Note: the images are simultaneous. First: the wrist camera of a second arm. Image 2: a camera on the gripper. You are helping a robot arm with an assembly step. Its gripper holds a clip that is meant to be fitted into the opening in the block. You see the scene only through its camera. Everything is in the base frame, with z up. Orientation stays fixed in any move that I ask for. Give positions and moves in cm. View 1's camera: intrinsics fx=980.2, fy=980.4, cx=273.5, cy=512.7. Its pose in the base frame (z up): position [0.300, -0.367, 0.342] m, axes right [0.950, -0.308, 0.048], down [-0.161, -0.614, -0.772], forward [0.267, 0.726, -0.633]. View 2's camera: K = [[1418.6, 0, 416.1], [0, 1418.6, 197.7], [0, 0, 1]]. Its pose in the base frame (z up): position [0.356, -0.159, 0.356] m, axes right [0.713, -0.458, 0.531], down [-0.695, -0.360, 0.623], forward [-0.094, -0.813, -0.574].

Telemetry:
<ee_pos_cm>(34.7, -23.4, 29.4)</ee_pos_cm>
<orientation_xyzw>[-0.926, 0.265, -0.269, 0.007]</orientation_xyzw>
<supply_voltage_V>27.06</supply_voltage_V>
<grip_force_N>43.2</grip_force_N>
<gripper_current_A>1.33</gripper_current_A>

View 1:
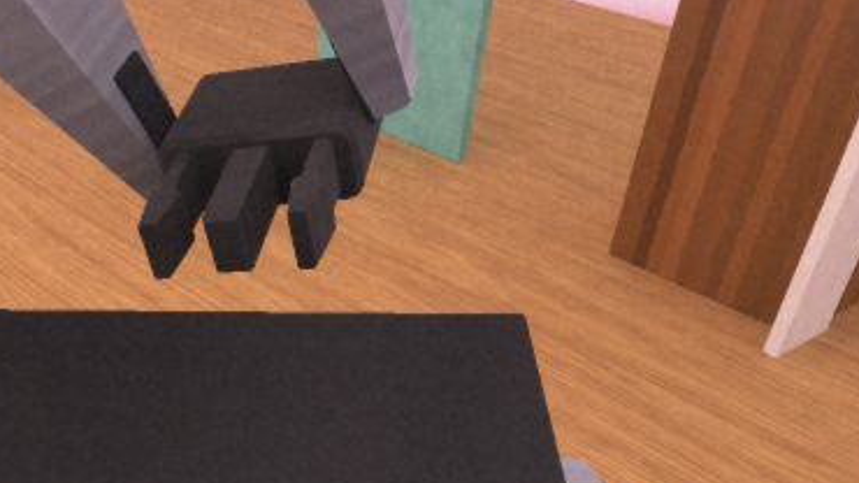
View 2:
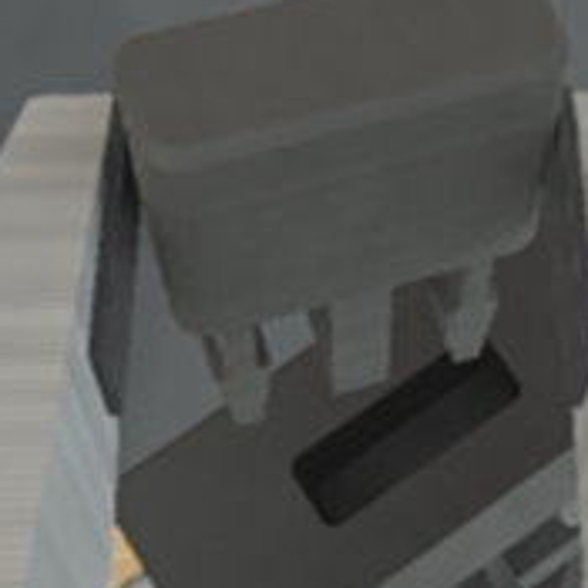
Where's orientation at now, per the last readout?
[-0.926, 0.265, -0.269, 0.007]
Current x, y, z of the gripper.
(34.7, -23.4, 29.4)
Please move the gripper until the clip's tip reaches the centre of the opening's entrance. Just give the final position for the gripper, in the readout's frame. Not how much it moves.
(34.1, -25.9, 29.0)
